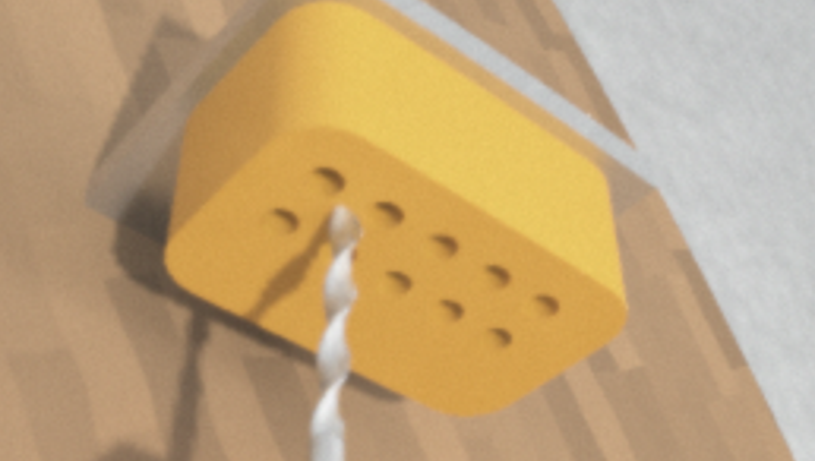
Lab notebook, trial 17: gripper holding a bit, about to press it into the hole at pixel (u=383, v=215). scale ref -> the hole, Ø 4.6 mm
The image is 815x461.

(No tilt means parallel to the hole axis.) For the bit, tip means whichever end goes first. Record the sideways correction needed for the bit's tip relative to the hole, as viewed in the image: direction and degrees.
Left, 3°
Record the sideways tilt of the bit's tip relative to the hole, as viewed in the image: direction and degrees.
Right, 3°
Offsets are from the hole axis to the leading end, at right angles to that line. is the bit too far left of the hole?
yes
